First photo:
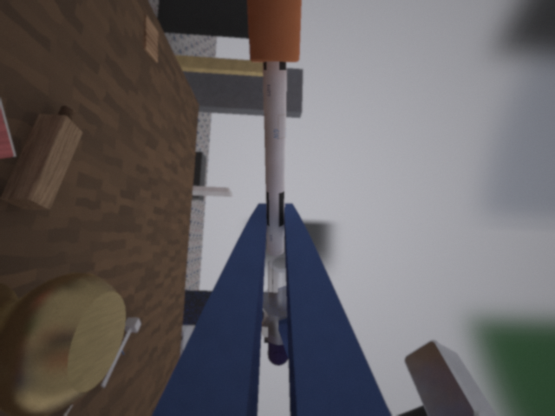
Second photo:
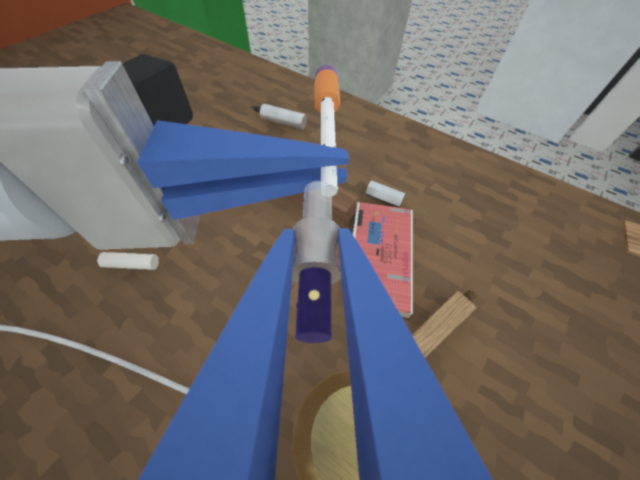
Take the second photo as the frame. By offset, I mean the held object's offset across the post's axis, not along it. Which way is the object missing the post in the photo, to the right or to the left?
It's missing it to the left.
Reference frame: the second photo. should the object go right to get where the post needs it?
yes
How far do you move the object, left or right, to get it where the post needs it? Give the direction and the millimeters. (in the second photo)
5 mm right
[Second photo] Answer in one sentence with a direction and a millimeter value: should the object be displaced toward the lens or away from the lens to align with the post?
It should be displaced 3 mm away from the lens.
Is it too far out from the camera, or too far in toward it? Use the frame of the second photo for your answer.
Too far in toward the camera, 3 mm.
